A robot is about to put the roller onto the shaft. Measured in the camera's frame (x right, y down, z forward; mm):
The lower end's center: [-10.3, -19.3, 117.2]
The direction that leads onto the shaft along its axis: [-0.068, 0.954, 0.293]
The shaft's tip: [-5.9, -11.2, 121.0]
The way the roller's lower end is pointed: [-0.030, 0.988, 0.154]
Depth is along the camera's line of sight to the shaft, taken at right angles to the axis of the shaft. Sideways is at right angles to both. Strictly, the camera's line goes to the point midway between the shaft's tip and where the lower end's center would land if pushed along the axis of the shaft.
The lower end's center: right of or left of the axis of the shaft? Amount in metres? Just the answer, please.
Left, 0.0050 m
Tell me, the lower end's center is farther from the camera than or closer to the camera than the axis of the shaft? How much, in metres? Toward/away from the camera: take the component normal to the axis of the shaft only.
Closer, 0.0009 m
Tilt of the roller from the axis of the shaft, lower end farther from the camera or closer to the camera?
Closer
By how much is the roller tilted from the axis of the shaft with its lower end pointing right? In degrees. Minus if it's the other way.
2
